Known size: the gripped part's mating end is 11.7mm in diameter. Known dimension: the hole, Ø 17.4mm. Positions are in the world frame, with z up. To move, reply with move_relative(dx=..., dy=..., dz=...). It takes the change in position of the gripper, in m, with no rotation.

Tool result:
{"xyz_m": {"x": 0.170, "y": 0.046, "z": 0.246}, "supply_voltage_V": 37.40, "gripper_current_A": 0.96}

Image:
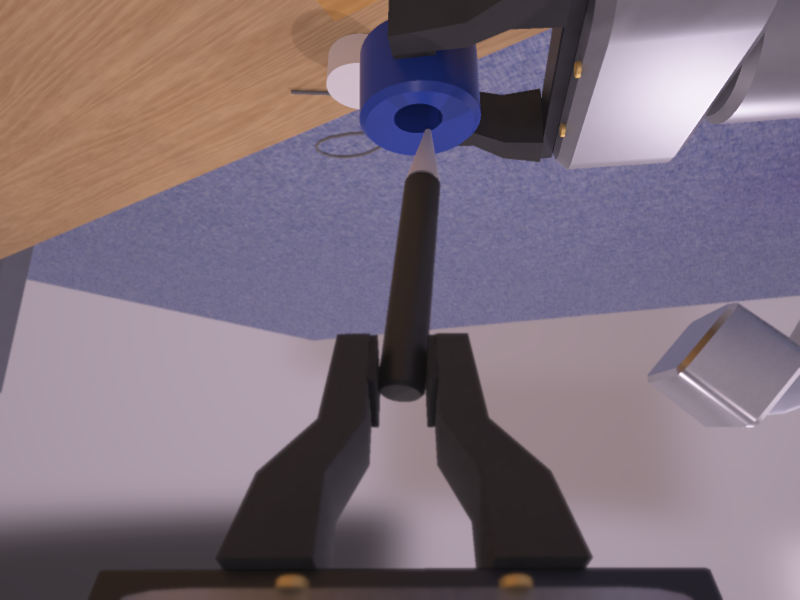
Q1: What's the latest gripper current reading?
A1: 0.96 A
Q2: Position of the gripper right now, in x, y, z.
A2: {"x": 0.170, "y": 0.046, "z": 0.246}
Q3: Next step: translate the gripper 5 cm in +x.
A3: move_relative(dx=0.050, dy=0.000, dz=0.000)
